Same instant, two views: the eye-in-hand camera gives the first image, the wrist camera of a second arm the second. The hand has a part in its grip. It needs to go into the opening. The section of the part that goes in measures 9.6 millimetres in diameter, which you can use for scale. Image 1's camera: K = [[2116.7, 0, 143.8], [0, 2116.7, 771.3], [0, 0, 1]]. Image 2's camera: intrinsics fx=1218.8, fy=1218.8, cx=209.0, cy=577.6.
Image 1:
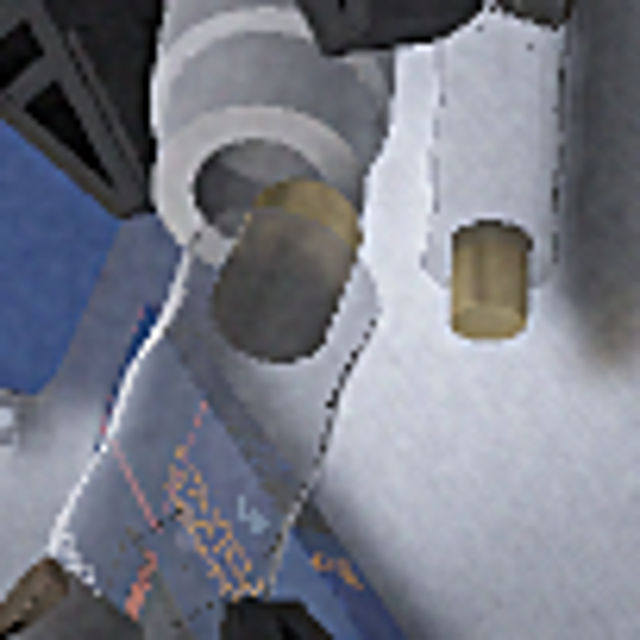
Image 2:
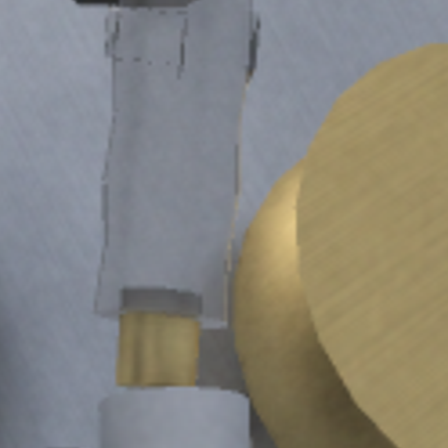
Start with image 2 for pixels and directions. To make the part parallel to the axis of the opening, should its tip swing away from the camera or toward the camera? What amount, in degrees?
Toward, 9.3°

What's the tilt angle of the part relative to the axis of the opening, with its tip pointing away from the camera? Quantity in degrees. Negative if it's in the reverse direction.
+9.3

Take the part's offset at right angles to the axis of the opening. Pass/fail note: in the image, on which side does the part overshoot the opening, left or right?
Left

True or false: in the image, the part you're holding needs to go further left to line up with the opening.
False

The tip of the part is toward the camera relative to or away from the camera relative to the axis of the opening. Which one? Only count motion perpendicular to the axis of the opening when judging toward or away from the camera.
Away

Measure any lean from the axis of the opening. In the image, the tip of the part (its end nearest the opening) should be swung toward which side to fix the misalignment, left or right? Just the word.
right
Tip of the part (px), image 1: (307,225)
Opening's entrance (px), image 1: (259,193)
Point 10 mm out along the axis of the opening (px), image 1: (247,278)
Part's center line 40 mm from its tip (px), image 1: (154,584)
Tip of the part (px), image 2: (154,388)
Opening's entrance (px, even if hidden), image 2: (173,403)
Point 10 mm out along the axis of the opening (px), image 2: (171,318)
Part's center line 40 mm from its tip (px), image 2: (183,40)
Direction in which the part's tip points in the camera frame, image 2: [-0.09, 0.99, 0.10]
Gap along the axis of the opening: 0.26 cm
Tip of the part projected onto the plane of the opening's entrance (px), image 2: (155,410)
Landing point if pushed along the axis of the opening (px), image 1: (309,204)
